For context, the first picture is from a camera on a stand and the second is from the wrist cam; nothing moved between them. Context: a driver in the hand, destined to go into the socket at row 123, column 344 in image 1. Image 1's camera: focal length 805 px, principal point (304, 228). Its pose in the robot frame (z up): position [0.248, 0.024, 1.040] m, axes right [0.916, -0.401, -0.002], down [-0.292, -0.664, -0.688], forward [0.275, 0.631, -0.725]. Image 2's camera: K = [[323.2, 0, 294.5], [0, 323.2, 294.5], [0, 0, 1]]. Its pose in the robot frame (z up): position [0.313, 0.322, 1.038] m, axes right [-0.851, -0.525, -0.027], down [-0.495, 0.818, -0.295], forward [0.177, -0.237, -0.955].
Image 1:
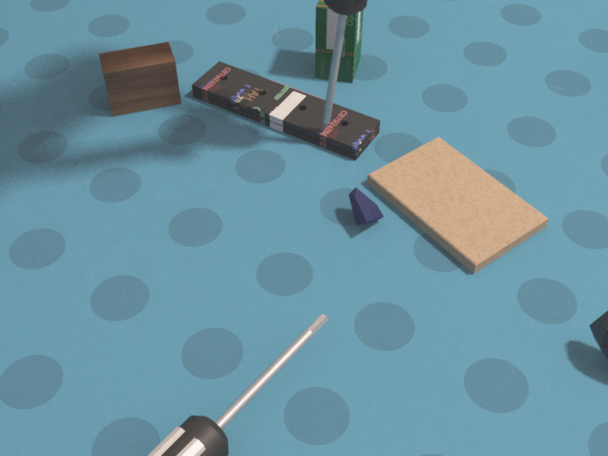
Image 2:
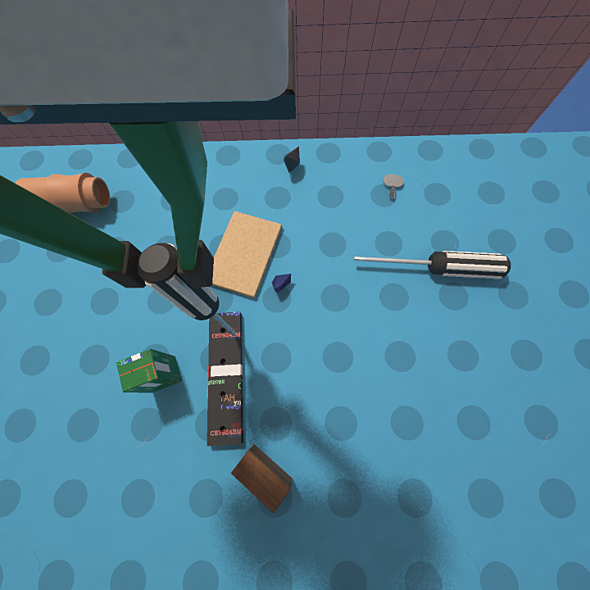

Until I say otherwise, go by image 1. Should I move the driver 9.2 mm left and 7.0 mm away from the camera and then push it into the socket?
No. That move goes the wrong way. Tilt the driver's rear end 6 degrees left, pivoting on its tip. Shift the driver 9.2 mm right and 7.0 mm away from the camera. Then guide it straight in.
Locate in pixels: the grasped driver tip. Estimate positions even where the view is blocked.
(326, 122)
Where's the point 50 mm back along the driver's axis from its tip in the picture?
(339, 37)
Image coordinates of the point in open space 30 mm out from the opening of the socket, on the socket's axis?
(346, 75)
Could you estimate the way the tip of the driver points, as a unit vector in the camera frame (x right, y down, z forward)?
[-0.10, 0.70, 0.71]
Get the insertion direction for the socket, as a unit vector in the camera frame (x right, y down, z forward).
[0.00, 0.69, 0.73]
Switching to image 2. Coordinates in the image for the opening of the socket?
(223, 330)
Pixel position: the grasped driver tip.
(234, 333)
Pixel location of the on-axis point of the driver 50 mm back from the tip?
(213, 314)
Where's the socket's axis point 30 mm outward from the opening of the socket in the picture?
(213, 322)
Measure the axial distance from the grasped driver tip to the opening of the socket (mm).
5.8 mm
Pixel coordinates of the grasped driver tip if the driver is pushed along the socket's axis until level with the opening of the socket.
(235, 335)
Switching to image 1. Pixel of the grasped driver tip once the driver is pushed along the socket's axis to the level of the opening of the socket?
(325, 131)
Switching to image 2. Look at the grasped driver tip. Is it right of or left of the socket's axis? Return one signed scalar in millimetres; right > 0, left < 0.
10.8
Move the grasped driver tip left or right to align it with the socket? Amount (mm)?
left, 10.8 mm
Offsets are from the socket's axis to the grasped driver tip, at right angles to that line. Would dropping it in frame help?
No
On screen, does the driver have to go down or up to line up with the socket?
Up
